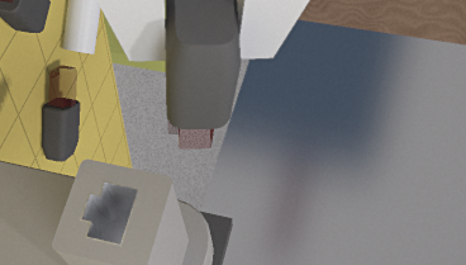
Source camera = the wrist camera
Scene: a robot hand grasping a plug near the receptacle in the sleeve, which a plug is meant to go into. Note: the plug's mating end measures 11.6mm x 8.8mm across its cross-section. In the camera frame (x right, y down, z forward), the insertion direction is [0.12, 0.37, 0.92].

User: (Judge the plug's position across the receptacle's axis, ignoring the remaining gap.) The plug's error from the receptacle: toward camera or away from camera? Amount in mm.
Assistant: Away from camera, 11.8 mm.

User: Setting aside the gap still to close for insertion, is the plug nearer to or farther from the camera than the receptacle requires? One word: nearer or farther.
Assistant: farther

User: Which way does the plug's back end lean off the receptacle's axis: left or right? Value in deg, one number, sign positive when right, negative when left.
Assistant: +6.3

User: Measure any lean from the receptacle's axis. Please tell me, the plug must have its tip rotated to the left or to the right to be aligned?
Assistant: To the right.

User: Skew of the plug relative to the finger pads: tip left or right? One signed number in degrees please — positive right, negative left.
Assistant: -1.0

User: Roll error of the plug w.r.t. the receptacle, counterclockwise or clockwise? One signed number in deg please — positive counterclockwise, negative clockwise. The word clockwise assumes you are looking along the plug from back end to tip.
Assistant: +17.1

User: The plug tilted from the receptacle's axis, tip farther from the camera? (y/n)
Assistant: Yes

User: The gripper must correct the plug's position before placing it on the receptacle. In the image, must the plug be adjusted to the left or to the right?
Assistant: To the left

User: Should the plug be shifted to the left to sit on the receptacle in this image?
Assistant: Yes

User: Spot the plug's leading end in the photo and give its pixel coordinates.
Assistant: [193, 123]

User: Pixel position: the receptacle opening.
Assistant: [112, 212]

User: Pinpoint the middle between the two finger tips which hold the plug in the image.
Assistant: [200, 49]

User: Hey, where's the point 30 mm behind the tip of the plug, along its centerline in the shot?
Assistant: [201, 40]

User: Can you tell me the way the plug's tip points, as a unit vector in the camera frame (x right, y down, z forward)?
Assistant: [-0.01, 0.34, 0.94]

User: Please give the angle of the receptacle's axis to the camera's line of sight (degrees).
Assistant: 24.4°

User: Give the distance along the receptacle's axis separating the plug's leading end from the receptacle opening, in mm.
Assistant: 3.2 mm

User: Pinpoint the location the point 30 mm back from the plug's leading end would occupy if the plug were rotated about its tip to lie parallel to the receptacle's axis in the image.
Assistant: [178, 35]

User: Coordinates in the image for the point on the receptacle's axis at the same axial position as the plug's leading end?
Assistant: [109, 207]

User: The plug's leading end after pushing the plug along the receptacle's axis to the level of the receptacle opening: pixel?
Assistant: [195, 131]

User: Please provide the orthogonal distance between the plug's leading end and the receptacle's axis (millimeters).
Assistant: 24.9 mm
